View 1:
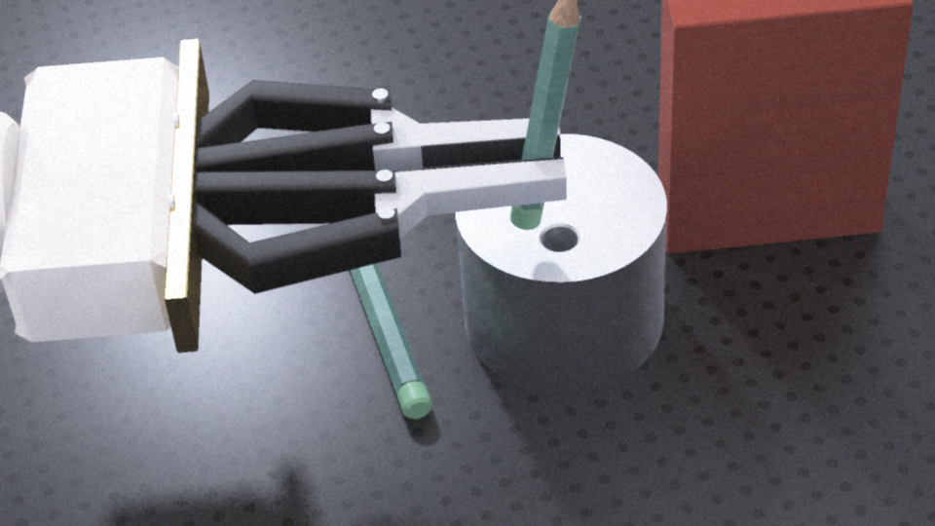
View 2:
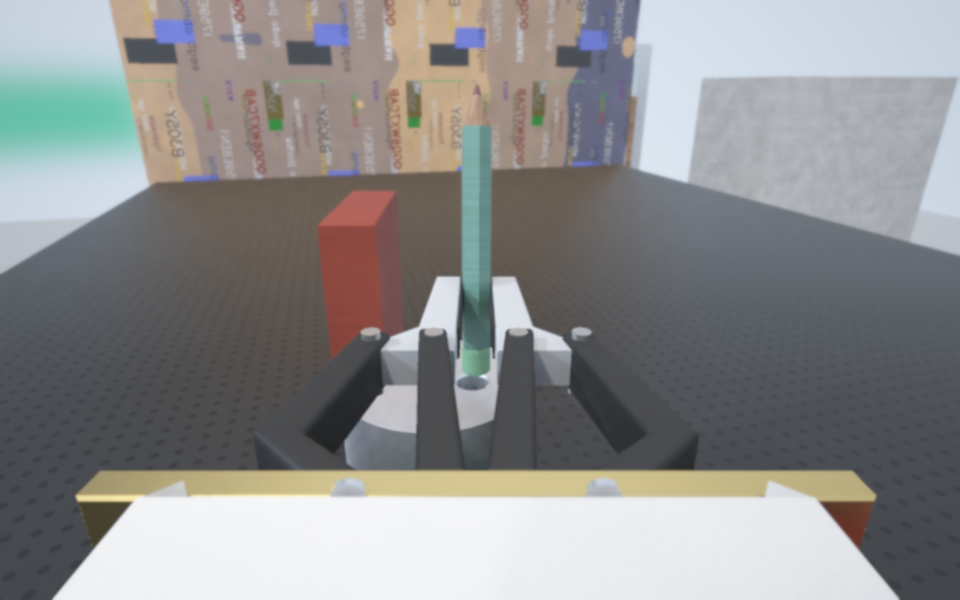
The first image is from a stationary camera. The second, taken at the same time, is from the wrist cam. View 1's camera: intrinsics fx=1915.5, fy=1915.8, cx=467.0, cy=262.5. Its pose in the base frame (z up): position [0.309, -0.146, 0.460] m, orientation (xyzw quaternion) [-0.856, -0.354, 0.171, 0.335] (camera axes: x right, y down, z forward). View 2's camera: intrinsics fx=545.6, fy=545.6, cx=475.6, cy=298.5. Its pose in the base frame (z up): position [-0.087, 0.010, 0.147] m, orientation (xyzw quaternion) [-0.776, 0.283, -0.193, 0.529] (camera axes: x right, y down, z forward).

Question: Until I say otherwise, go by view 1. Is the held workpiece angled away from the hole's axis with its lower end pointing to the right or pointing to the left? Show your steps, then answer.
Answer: Lower end at [524, 221]
50 mm back along its center line: [549, 93]
If it were straight, that would be at [518, 93]
The difference has a component of 31.1 px to the right
At about 3.6 px/mm, that's 31.1 / 3.6 = 8.6 mm
Its back end leans asin(8.6 / 50) = 10° that way, so its lower end points to the left
Answer: left
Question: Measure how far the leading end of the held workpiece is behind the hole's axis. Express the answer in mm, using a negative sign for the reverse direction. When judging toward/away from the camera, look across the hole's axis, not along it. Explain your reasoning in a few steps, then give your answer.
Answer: View 1: lower end at [524, 221], hole at [559, 237]
View 2: lower end at [475, 372], hole at [472, 381]
Let g be the gap along the axis, d the offset away from view 1's camera, and s the offset to the right in view 1
s ≈ -10.2 mm
In view 1 it looks 5.1 mm out along the axis: 0.7 g + 0.71 d + 0.01 s = 5.1
In view 2 it looks 1.1 mm across the axis (right is positive): -1.0 d + 0.07 s = 1.1
Solving: g = 9.3 mm, d = -1.8 mm
Answer: -1.8
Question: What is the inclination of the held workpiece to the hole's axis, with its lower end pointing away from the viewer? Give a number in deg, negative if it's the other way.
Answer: 0
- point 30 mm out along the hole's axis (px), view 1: [557, 164]
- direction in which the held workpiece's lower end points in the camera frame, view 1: [-0.12, 0.70, 0.71]
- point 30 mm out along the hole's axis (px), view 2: [472, 301]
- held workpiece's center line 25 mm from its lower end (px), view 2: [476, 297]
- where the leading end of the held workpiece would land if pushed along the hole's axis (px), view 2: [475, 397]
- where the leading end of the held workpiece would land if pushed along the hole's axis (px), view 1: [525, 243]
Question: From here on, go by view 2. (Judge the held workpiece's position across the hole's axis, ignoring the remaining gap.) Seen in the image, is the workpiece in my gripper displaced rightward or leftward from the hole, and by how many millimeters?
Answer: Rightward, 1.1 mm
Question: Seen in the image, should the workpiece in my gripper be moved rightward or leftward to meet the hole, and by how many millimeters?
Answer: Leftward, 1.1 mm
